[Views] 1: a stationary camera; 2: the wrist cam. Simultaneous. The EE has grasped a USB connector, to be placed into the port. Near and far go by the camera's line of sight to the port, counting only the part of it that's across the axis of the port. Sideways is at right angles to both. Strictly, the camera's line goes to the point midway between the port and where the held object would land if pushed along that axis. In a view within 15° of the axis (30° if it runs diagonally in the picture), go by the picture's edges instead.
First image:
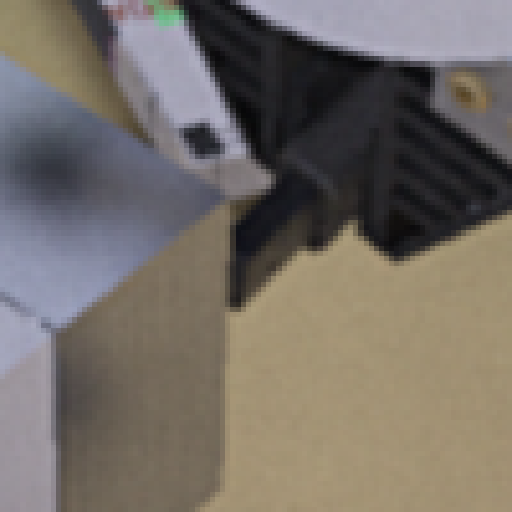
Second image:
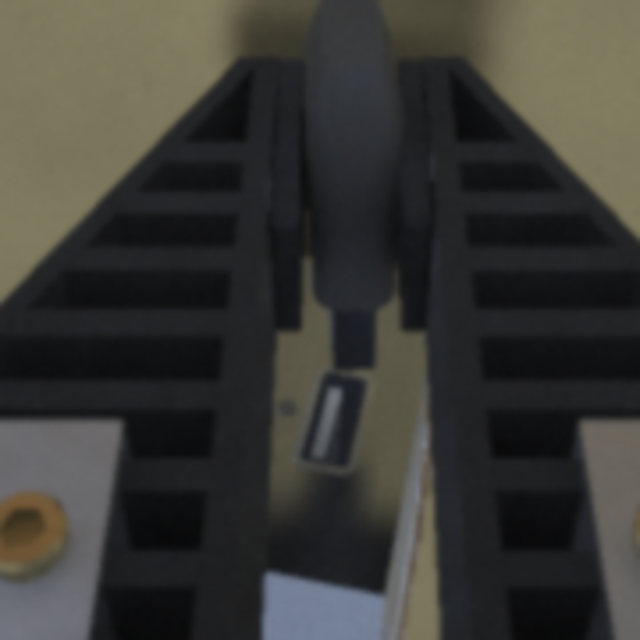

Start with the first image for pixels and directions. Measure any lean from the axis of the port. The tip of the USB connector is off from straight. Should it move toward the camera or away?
toward
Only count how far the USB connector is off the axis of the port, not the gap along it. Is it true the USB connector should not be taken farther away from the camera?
Yes
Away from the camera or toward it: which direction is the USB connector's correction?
Toward the camera.
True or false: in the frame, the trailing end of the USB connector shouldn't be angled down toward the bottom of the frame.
False
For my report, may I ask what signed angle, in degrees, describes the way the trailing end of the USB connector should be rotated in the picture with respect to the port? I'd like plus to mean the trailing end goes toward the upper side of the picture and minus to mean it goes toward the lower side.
-5.9°
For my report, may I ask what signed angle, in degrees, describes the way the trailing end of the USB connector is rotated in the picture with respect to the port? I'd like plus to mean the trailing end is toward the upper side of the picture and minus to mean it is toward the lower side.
+5.9°
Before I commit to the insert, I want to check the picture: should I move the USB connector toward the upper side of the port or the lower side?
Move it toward the upper side in the picture.
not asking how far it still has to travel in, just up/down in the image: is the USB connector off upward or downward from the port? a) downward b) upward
a
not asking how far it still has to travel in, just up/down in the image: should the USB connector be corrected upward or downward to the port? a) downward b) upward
b
